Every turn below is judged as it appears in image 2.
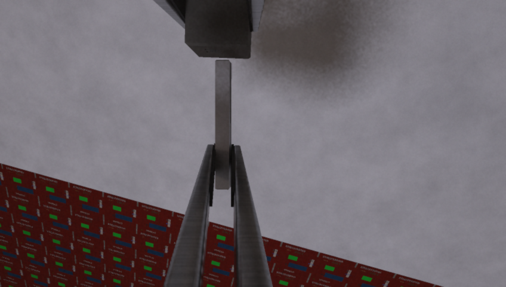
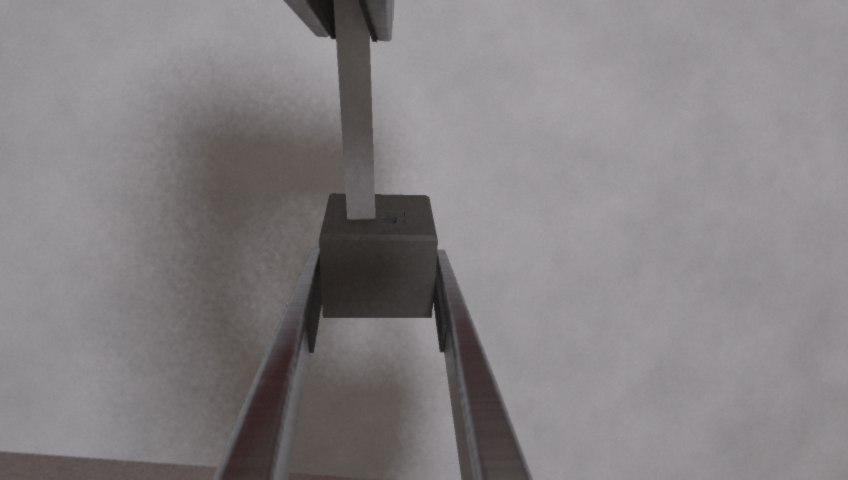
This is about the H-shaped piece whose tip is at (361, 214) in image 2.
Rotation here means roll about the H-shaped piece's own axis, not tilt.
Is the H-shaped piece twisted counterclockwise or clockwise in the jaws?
counterclockwise
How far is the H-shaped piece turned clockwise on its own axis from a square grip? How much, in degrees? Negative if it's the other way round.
-11
